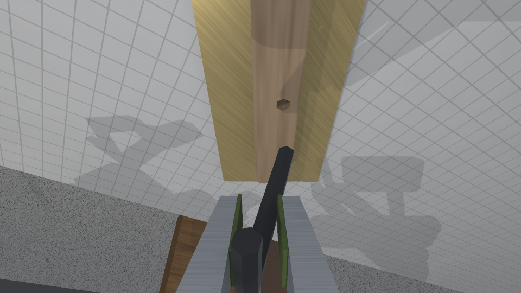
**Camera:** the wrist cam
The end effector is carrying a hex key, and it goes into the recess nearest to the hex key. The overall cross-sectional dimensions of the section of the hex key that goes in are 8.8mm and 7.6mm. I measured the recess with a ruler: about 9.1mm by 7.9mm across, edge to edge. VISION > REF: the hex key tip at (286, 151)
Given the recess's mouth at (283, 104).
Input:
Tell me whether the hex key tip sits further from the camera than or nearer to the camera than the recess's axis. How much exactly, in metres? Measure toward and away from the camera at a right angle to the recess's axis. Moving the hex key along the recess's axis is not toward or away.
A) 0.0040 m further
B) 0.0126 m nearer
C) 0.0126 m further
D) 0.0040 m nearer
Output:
A

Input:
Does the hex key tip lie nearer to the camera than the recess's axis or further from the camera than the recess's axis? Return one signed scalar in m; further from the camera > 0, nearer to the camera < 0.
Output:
+0.0040

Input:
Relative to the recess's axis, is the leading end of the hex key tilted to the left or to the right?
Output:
right

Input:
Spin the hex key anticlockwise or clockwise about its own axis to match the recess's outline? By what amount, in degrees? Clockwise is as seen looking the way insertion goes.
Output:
0.0°

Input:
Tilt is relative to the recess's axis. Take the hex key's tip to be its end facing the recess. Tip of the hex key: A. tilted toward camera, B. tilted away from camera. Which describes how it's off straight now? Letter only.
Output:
B

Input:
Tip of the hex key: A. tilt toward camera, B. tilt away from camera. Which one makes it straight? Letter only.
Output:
A
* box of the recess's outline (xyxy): [276, 98, 289, 110]
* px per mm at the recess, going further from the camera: 1.3
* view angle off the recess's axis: 37.4°
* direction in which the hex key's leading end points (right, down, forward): [0.26, -0.60, 0.76]
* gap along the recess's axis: 0.0348 m
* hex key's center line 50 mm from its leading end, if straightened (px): (294, 247)
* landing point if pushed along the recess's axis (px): (283, 110)
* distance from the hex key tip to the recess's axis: 0.0041 m
